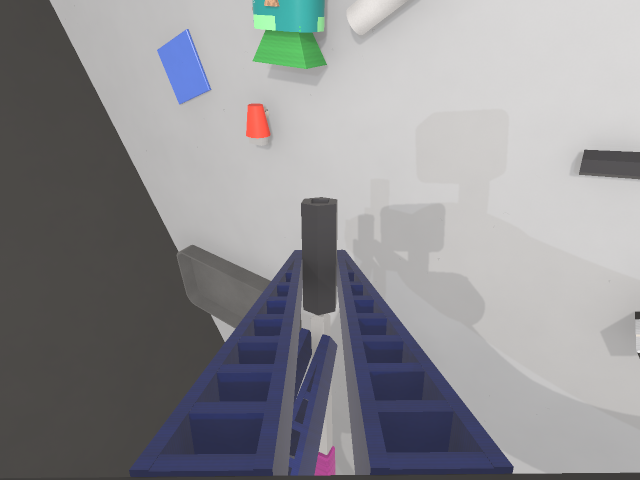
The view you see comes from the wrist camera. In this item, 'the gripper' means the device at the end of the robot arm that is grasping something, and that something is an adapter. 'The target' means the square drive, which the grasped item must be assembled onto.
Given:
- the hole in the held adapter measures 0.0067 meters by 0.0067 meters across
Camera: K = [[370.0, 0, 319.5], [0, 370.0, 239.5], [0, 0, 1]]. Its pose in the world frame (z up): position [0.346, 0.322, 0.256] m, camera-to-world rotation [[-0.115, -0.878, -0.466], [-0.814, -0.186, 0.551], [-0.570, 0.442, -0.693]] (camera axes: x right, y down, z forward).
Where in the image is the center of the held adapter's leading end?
[320, 306]

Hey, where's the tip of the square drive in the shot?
[320, 314]

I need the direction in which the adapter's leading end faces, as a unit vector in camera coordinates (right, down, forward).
[0.00, 0.95, 0.32]

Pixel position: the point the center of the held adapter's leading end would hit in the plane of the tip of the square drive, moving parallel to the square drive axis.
[320, 317]

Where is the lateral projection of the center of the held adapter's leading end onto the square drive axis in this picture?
[320, 303]

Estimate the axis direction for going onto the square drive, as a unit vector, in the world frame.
[-0.99, 0.00, 0.16]

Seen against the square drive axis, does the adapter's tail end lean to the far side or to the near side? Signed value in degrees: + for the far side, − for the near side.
2

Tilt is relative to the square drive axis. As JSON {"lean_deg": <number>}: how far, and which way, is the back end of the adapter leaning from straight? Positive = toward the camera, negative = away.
{"lean_deg": -2}

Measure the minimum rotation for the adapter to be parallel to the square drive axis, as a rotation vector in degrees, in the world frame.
[0, -2, 0]

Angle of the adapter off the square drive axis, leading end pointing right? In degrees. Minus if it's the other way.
-1

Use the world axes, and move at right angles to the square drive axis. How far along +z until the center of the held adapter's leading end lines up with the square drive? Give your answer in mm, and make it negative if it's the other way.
-2.3

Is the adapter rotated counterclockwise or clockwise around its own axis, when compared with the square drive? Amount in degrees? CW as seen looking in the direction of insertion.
Counterclockwise, 22 degrees

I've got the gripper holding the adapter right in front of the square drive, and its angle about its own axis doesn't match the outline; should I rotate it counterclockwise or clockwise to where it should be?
Rotate it 22° clockwise.

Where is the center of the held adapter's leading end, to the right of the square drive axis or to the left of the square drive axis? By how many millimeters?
0.0 mm

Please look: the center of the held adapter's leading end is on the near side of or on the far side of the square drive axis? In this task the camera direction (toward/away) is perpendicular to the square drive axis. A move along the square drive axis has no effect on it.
Near side

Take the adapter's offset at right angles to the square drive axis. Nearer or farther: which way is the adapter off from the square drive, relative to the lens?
Nearer

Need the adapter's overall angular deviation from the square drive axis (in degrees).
2 degrees
